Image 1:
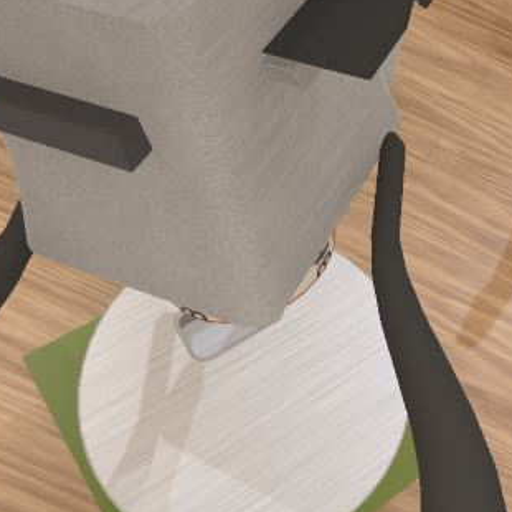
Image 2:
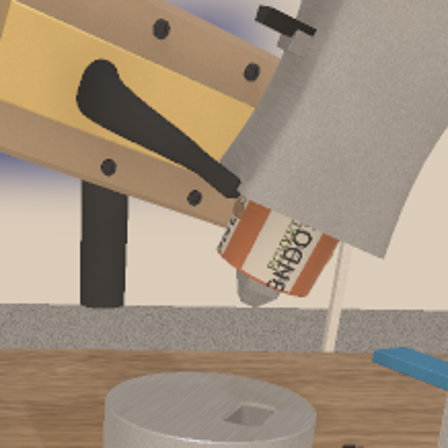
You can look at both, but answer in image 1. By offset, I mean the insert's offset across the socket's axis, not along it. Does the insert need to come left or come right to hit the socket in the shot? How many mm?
Left, 3.9 mm

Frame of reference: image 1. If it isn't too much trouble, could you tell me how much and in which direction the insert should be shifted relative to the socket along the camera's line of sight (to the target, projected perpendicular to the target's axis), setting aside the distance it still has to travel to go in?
2.6 mm away from the camera

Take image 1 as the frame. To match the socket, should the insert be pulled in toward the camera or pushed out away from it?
Pushed out

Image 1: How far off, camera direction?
2.6 mm too close to the camera.

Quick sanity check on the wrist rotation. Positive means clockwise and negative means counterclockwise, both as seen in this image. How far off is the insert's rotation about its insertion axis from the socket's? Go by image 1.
-31°

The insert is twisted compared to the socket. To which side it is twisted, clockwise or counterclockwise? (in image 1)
Counterclockwise

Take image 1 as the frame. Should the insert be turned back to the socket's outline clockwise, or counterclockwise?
clockwise

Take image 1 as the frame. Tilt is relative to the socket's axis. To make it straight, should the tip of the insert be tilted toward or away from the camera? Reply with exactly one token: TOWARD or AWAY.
AWAY

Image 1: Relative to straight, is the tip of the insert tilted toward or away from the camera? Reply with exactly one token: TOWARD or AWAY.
TOWARD

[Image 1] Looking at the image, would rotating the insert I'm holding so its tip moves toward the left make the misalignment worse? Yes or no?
No

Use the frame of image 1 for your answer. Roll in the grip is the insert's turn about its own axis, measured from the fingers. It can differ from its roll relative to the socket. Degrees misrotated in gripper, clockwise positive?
+21°
